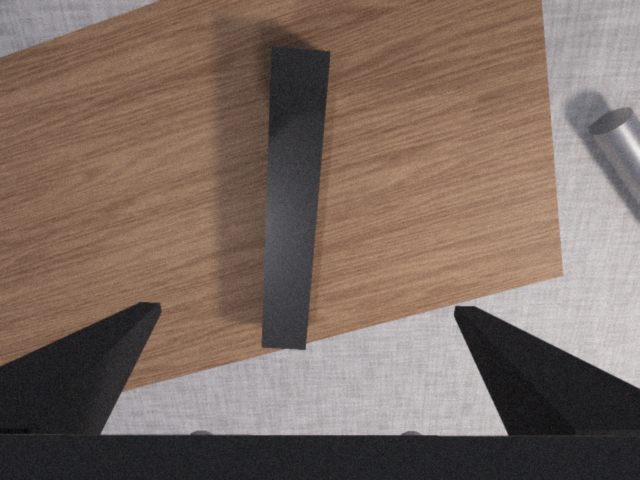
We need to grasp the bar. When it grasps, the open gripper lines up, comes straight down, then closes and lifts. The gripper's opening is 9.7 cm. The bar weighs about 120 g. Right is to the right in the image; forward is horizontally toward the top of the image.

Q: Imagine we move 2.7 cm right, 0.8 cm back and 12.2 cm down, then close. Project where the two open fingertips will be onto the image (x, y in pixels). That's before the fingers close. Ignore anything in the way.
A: (277, 215) and (430, 217)

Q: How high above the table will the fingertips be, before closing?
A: 0.9 cm

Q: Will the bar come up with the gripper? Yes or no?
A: No

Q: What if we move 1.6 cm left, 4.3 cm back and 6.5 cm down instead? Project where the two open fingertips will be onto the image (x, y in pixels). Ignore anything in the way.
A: (187, 313) and (372, 315)

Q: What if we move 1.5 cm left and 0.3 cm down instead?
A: (118, 302) and (406, 305)
